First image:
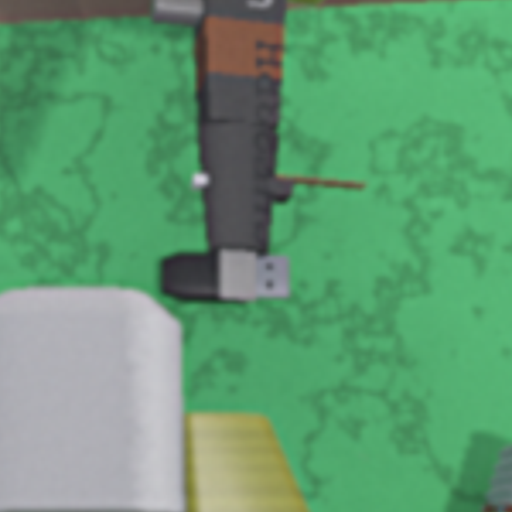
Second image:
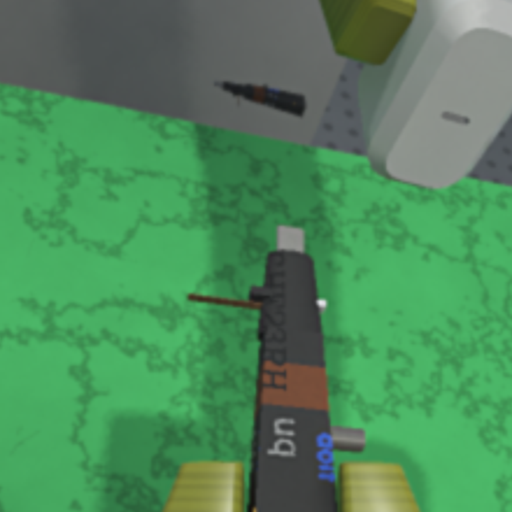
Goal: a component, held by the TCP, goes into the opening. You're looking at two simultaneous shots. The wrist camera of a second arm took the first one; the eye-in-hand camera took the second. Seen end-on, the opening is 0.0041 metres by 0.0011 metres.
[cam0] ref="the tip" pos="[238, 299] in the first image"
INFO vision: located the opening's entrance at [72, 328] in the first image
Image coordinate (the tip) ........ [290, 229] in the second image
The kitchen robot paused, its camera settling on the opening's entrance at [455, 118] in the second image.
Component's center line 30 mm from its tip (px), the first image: [238, 26]
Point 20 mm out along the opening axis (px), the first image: [71, 97]
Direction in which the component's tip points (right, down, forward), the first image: [-0.04, 0.98, -0.22]
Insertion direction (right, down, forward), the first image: [0.00, 0.99, -0.15]
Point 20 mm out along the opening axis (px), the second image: [481, 236]
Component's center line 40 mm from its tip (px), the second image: [290, 502]
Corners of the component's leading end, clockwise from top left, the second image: [277, 225], [304, 229], [302, 233], [276, 228]
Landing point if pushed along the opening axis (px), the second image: [287, 190]
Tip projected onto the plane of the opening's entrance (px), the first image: [239, 371]

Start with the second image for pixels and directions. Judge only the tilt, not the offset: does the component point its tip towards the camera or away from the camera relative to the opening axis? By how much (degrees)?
Towards, 2.4°

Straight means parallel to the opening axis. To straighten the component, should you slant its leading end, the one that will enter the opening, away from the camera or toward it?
away

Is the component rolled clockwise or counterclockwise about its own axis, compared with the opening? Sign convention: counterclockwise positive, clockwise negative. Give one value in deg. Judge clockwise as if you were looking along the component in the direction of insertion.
7.5

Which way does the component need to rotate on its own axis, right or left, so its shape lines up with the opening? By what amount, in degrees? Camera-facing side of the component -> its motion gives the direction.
Right, 7.5°

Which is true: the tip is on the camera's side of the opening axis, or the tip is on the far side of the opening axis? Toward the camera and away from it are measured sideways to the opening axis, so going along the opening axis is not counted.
Far side

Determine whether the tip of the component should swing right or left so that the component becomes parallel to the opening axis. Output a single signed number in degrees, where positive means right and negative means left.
-4.1

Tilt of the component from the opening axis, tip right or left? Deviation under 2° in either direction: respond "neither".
Right

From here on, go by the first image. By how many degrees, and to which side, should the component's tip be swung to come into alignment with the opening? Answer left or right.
1.7 degrees, right

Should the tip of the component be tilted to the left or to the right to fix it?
The tip should be tilted to the right.

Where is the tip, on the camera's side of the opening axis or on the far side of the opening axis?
Far side

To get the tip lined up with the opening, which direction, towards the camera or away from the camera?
Towards
